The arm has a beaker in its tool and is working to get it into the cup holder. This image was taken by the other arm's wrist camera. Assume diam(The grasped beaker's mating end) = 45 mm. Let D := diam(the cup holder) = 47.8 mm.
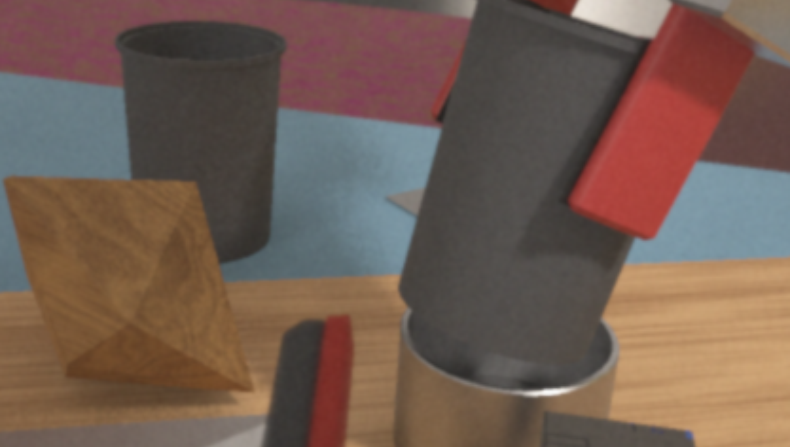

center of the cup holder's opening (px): [509, 330]
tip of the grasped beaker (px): [492, 315]
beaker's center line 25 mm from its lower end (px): [527, 213]
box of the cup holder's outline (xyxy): [407, 282, 612, 388]
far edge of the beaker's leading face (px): [493, 284]
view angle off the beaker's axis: 71.1 deg
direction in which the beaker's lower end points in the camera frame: [-0.29, 0.93, 0.21]
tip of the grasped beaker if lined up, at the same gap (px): [512, 307]
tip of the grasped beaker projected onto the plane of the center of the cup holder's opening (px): [489, 338]

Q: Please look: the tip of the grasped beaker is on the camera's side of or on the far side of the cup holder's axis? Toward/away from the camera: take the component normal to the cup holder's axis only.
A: camera's side

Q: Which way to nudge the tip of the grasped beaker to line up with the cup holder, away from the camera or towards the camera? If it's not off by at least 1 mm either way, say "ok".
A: away

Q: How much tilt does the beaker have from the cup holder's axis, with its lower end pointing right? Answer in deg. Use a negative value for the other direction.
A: -12.2

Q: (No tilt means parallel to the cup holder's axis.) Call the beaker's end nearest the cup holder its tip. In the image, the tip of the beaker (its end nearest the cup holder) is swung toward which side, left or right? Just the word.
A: left

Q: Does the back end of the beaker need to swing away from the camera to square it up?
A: No

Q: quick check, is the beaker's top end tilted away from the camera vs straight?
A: yes
